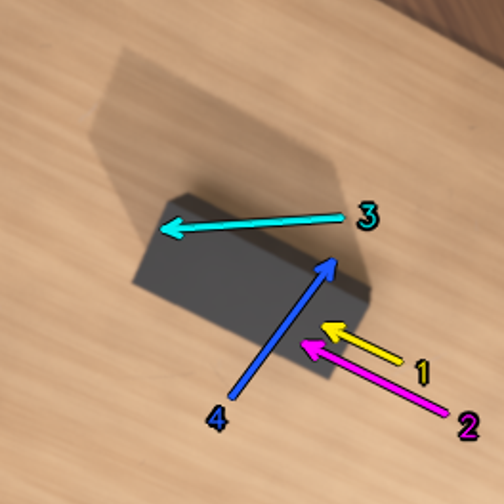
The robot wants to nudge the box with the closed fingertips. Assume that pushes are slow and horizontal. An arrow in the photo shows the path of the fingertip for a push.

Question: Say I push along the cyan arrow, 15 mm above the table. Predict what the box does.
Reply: It slides, and turns counterclockwise by about 20° (seen from above).
